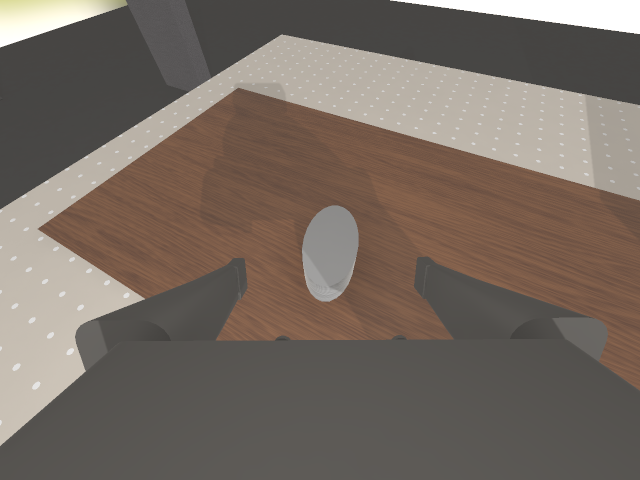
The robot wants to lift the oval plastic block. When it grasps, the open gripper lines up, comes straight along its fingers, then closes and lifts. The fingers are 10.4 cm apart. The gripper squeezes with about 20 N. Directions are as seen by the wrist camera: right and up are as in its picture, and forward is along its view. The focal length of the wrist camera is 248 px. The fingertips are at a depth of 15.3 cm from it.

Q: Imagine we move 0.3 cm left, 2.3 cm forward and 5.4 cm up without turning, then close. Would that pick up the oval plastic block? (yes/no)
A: no
